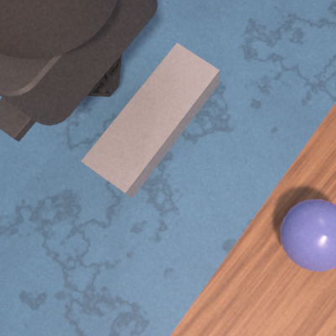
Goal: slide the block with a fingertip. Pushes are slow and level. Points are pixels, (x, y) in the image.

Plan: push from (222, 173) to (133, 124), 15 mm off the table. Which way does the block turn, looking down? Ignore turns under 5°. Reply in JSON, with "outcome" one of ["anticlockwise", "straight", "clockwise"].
{"outcome": "clockwise"}
